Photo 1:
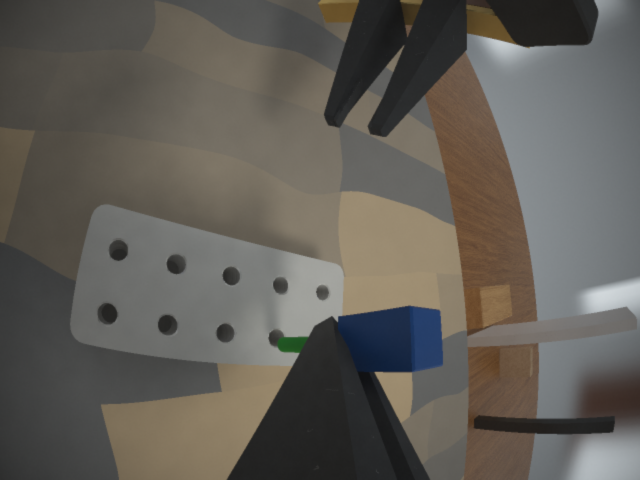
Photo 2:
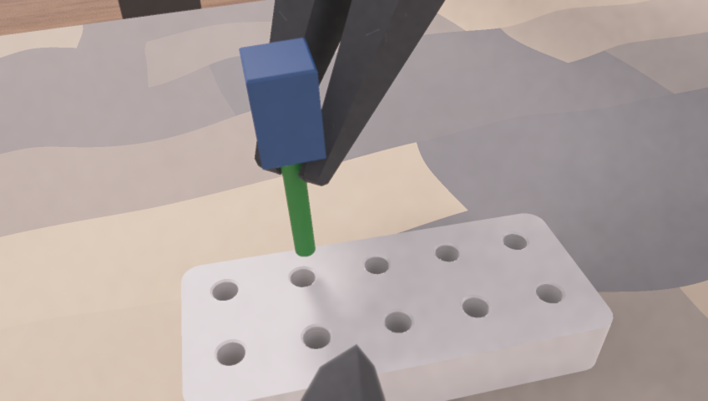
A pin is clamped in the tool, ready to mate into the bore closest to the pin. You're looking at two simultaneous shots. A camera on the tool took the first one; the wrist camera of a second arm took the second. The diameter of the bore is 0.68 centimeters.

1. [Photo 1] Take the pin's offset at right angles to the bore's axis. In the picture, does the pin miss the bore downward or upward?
It misses downward in the picture.

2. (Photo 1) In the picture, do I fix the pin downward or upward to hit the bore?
Fix it upward in the picture.

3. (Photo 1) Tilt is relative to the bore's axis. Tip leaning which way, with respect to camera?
Toward the camera.

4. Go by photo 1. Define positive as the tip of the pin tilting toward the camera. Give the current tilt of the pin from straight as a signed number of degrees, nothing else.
3

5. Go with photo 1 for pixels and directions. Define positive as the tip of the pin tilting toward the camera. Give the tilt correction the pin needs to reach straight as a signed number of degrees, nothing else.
-3

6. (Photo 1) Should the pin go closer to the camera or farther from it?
Farther

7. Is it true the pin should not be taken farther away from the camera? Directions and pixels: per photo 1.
No

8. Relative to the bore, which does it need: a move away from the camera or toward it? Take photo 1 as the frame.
away

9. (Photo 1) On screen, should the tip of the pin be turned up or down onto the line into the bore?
up

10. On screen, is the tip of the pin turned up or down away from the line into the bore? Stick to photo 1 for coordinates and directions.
down
